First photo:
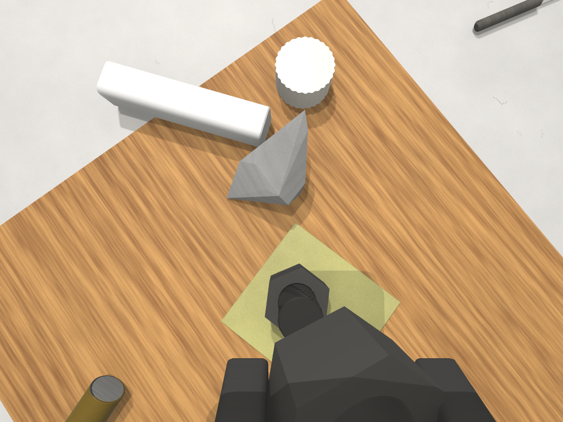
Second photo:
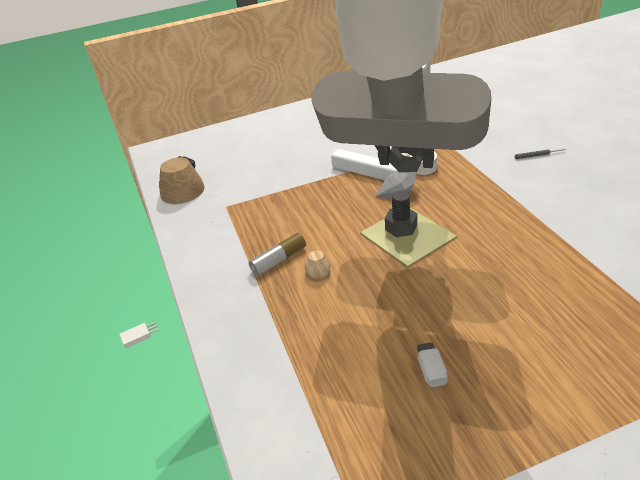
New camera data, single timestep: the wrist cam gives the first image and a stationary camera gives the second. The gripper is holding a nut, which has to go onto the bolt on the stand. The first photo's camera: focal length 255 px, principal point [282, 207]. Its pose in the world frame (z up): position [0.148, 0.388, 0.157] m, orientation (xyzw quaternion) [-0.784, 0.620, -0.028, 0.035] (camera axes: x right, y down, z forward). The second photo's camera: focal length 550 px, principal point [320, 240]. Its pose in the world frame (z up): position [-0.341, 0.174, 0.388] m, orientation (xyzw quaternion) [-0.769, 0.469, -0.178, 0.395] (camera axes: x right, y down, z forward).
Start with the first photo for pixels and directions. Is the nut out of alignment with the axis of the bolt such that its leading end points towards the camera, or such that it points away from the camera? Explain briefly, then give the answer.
If it were straight, the nut would be seen about 29° from end-on
It's seen about 48° from end-on
Its tail end leans 48 - 29 = 19° away from the camera, so its leading end points towards the camera
Answer: Towards
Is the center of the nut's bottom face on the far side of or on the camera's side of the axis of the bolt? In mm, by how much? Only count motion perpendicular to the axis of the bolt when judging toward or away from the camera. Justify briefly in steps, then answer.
The first photo: leading end at [330, 373], bolt at [301, 320]
The second photo: leading end at [405, 160], bolt at [400, 195]
Let g be the gap along the axis, d the offset away from the first photo's camera, and s the offset to the right in the first photo
s ≈ 4.5 mm
In the first photo it looks 13.4 mm out along the axis: 0.33 g + 0.94 d - 0.05 s = 13.4
In the second photo it looks 36.1 mm out along the axis: 0.82 g - 0.57 d + 0.05 s = 36.1
Solving: g = 43.3 mm, d = -0.7 mm
Answer: 0.7 mm to the camera's side
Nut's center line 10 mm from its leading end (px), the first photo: [350, 410]
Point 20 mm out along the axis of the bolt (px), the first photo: [305, 341]
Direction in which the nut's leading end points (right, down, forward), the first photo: [-0.25, -0.16, 0.96]
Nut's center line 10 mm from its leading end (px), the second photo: [407, 153]
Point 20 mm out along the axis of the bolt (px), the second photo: [400, 180]
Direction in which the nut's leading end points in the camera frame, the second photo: [-0.08, 0.55, 0.83]
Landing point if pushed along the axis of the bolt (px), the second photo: [405, 195]
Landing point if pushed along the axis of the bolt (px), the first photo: [310, 316]
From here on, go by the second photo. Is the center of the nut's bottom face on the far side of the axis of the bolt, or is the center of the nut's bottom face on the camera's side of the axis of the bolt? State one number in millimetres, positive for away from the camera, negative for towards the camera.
+1.0
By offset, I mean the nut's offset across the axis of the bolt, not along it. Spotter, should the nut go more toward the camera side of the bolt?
Yes
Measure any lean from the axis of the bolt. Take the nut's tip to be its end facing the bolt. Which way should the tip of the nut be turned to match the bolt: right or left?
Right
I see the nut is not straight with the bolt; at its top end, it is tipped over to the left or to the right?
It is tipped to the right.
